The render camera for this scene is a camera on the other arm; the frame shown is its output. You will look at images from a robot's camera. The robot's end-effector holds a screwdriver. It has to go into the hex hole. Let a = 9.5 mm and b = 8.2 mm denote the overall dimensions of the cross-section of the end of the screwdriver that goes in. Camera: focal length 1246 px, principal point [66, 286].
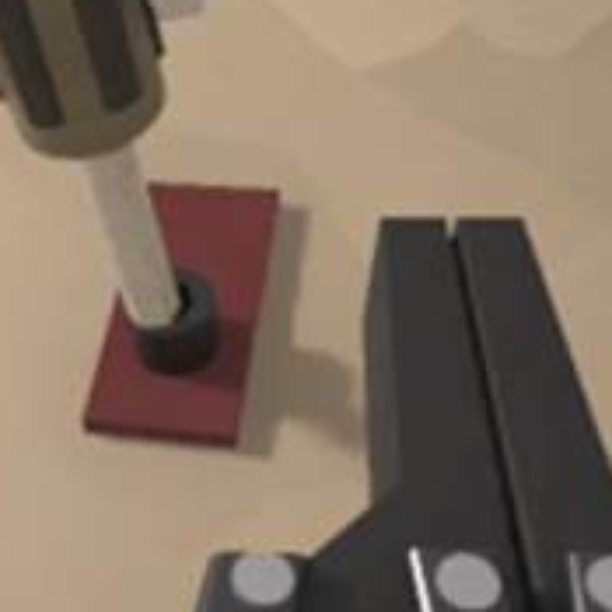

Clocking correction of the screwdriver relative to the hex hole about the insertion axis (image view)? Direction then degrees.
CW 11 deg
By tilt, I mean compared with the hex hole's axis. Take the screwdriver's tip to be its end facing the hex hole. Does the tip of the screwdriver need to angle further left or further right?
Further left
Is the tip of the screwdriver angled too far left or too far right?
Too far right
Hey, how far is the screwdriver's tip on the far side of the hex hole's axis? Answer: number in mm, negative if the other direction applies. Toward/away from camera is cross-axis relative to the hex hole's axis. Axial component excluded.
-6
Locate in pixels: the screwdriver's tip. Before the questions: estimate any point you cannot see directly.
[154, 310]
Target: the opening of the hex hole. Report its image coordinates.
[170, 300]
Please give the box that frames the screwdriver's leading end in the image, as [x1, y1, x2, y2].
[133, 294, 175, 326]
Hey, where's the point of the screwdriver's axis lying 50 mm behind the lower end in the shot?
[87, 97]
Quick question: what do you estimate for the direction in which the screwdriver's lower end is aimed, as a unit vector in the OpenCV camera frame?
[0.25, 0.66, 0.71]
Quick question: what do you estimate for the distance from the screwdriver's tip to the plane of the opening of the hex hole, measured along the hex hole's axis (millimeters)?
5 mm
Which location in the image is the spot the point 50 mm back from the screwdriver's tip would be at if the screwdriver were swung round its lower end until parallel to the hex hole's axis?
[123, 92]
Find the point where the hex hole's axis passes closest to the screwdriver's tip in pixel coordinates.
[168, 282]
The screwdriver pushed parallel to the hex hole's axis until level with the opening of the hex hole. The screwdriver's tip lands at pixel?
[157, 328]
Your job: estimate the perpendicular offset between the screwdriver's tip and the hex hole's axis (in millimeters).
7 mm
